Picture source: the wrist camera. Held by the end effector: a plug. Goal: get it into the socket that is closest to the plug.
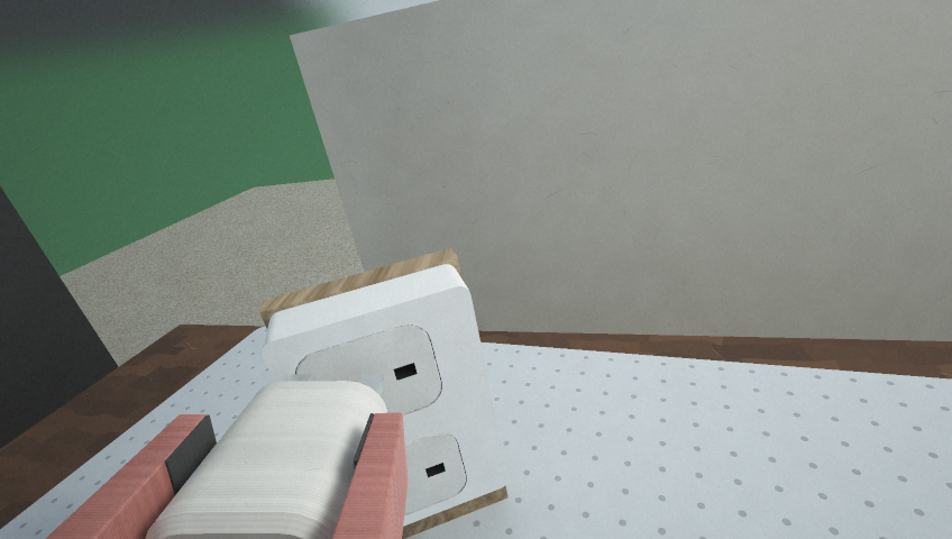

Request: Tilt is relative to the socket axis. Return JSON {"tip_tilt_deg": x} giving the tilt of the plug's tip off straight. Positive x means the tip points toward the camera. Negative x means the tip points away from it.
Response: {"tip_tilt_deg": -4}

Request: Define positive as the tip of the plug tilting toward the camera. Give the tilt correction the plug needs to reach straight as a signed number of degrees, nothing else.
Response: 4

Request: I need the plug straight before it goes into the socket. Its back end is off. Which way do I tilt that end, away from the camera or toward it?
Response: Away from the camera.

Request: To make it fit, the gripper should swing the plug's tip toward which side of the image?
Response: Left

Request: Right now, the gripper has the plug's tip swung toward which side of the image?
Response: Right

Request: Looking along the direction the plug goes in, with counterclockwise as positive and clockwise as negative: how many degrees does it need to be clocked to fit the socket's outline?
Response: 10°

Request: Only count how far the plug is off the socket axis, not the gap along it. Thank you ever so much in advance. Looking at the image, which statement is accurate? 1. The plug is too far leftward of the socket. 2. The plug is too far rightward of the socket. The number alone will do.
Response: 1

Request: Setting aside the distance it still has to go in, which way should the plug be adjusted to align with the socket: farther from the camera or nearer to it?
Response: Farther

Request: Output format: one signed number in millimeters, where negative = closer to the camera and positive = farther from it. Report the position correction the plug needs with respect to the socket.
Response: 6.2

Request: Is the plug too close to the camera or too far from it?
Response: Too close
